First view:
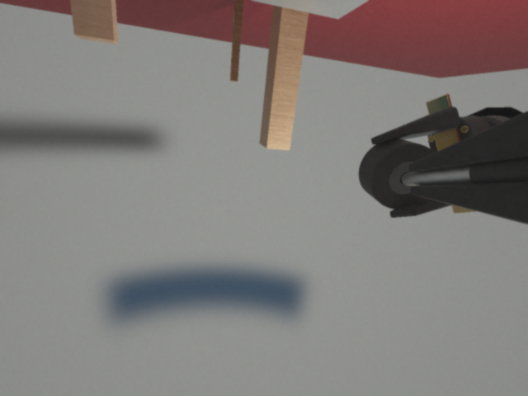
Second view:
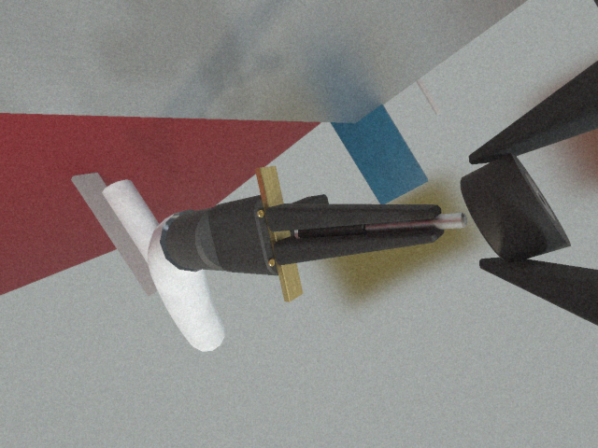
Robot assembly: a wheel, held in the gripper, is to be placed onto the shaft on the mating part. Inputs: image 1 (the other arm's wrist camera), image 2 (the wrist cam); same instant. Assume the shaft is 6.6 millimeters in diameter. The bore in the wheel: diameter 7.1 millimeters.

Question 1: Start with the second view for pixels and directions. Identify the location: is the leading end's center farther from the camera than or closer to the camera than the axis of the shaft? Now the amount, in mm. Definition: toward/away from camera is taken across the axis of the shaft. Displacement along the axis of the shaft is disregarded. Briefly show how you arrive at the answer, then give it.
The second view: leading end at x=485, y=218, shaft at x=465, y=219
The first view: leading end at x=406, y=178, shaft at x=407, y=179
Let g be the gap along the axis, d the offset away from the second view's camera, and s the offset downward in the second view
s ≈ 0.1 mm
In the second view it looks 6.7 mm out along the axis: 0.97 g + 0.23 d = 6.7
In the first view it looks 0.5 mm out along the axis: 0.46 g + 0.87 d - 0.17 s = 0.5
Solving: g = 7.7 mm, d = -3.5 mm
=> closer, 3.5 mm
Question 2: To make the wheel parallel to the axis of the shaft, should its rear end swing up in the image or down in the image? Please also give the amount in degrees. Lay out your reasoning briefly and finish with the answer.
Leading end at x=485, y=218
10 mm back along its center line: x=513, y=207
If it were straight, that would be at x=516, y=216
The difference has a component of 9.3 px up in the image
At about 2.67 px/mm, that's 9.3 / 2.67 = 3.5 mm
Its rear end leans asin(3.5 / 10) = 20° that way, so its leading end points down in the image
=> down, 20°
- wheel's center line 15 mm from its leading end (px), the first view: x=391, y=171
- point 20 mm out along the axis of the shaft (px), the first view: x=389, y=180
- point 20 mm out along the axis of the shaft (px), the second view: x=525, y=215
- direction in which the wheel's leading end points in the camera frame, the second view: [-0.63, 0.42, 0.65]
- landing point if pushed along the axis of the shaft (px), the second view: x=463, y=220
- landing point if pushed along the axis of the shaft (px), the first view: x=414, y=177
